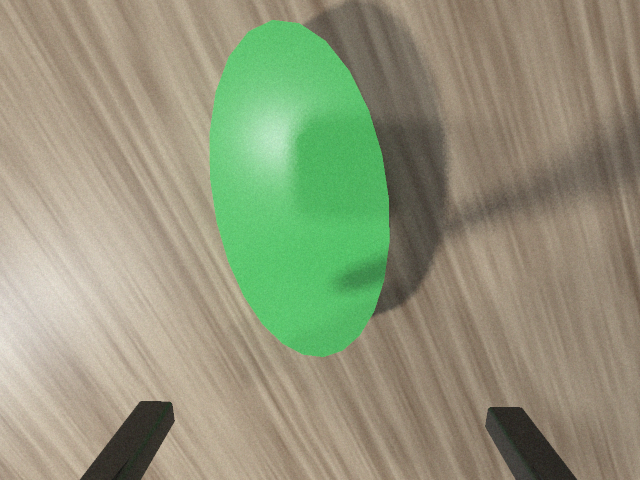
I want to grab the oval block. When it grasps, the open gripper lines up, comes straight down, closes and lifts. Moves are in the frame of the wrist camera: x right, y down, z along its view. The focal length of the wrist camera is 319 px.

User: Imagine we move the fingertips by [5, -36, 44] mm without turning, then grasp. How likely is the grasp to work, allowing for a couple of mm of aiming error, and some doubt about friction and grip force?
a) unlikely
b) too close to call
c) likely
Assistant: c
